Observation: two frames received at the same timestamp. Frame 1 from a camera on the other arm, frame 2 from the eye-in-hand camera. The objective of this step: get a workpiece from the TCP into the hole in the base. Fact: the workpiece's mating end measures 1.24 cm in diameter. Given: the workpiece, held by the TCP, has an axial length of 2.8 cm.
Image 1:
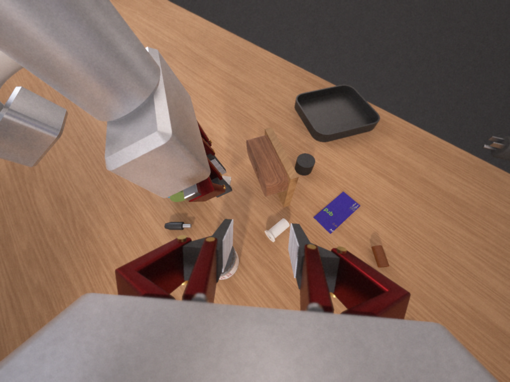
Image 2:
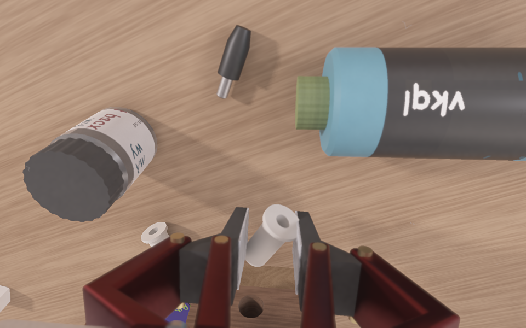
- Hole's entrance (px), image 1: (257, 173)
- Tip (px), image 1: (230, 182)
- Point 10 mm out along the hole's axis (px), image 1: (249, 175)
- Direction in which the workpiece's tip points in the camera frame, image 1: [0.98, 0.16, 0.09]
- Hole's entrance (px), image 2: (251, 306)
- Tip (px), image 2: (255, 254)
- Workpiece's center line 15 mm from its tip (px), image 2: (269, 237)
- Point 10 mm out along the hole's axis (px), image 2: (251, 293)
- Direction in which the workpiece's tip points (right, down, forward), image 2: [-0.42, 0.67, 0.60]
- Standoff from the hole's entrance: 33.3 mm
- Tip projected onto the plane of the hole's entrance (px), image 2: (253, 299)
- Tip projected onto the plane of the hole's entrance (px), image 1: (257, 174)
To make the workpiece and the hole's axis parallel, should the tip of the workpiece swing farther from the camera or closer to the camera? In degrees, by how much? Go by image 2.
13 degrees closer
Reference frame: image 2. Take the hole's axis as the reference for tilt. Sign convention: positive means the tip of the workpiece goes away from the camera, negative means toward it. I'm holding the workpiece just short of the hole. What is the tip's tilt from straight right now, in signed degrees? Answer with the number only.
13
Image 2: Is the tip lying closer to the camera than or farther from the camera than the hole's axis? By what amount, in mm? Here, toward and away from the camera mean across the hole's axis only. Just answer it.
3.6 mm farther
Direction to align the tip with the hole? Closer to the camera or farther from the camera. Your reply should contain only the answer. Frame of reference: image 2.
Closer
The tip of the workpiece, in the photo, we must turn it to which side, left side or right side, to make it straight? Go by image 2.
right
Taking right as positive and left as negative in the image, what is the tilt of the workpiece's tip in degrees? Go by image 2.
-23°
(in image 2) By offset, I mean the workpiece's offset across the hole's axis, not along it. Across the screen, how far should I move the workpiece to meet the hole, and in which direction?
1.3 mm to the left
